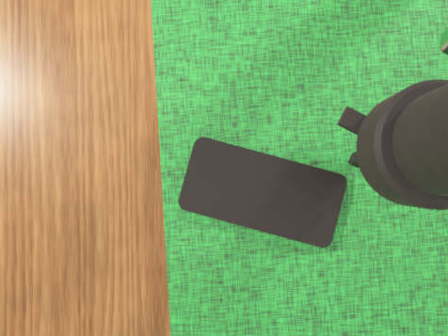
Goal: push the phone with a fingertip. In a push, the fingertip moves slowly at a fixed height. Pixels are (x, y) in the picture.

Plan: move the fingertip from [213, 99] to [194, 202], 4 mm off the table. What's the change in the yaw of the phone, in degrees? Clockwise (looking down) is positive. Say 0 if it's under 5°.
-36
